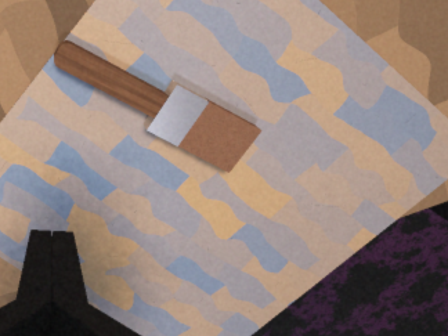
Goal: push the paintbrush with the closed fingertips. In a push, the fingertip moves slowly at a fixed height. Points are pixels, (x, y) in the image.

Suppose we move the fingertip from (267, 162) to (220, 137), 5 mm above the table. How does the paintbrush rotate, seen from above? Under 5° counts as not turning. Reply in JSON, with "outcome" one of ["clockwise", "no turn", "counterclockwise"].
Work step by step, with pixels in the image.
In the image, it goes mostly left.
The center of mass is at (165, 108).
The push's line passes through the center of mass.
Pushing left, through the center of mass, slides it with almost no turn.
Answer: {"outcome": "no turn"}
